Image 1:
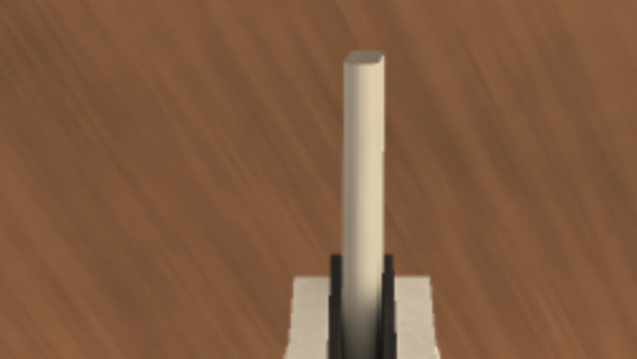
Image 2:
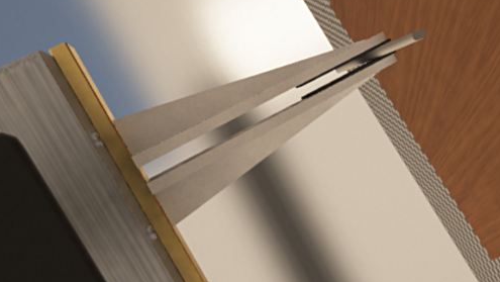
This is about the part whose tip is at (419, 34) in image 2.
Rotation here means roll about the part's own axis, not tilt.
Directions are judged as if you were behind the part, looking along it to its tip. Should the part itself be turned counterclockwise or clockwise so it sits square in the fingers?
Clockwise
